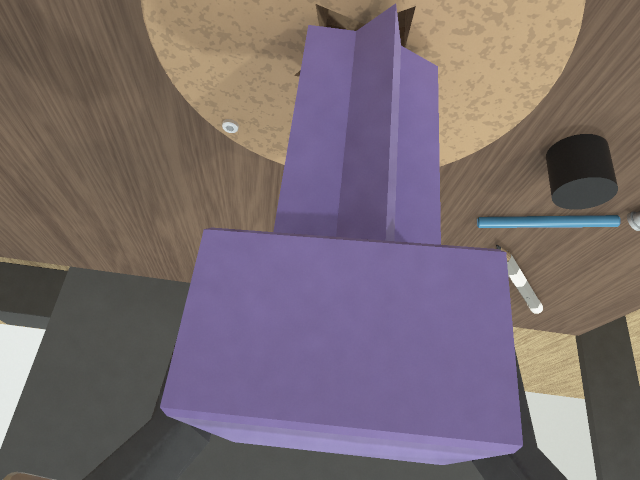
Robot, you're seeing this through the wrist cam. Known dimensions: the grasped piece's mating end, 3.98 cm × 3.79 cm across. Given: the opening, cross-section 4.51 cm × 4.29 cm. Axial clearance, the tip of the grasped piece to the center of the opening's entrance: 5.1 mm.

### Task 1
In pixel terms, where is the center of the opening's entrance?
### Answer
(362, 60)

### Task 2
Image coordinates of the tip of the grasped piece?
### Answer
(367, 60)

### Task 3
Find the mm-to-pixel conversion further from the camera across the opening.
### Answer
2.6

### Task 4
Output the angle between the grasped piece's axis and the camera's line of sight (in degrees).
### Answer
41°

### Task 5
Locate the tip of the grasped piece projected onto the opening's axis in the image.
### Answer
(361, 71)

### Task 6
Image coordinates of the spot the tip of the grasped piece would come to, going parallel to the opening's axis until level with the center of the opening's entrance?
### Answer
(368, 48)

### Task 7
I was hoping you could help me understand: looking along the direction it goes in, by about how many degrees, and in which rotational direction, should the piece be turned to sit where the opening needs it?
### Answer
17° clockwise

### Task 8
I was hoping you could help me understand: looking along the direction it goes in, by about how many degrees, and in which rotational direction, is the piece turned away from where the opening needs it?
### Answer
17° counterclockwise

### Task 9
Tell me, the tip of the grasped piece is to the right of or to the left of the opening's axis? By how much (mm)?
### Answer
right, 1.3 mm

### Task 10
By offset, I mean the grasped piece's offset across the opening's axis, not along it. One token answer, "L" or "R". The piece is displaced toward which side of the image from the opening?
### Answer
R

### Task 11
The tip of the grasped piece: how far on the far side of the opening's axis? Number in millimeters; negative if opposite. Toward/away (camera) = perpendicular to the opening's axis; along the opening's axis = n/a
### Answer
-4.7

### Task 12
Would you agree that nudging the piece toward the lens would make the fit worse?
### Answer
Yes
